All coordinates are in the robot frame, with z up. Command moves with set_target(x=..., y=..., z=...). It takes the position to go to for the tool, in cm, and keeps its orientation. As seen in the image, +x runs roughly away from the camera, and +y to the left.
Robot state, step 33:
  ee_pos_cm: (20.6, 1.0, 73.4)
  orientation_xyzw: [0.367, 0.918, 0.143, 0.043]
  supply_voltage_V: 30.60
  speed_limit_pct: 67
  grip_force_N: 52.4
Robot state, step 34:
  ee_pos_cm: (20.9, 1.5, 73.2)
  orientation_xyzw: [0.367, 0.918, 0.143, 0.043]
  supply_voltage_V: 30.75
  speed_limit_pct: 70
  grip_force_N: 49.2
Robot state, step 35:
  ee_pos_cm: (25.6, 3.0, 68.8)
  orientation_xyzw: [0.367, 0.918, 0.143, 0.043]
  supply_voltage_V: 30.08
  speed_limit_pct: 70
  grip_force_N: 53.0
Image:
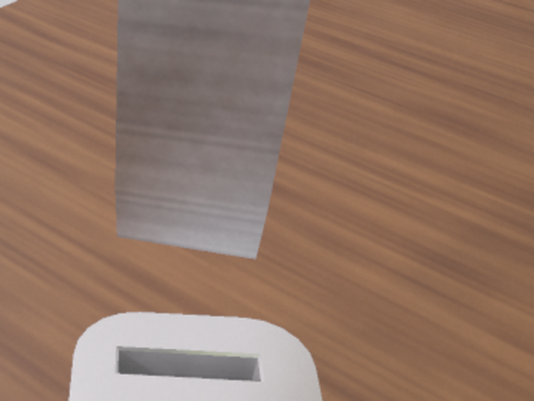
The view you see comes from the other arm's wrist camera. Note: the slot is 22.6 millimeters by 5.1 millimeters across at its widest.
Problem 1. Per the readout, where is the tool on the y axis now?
3.0 cm
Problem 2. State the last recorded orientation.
[0.367, 0.918, 0.143, 0.043]
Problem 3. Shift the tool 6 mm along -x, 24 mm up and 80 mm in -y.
set_target(x=25.0, y=-5.0, z=71.2)
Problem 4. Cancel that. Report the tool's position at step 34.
(20.9, 1.5, 73.2)
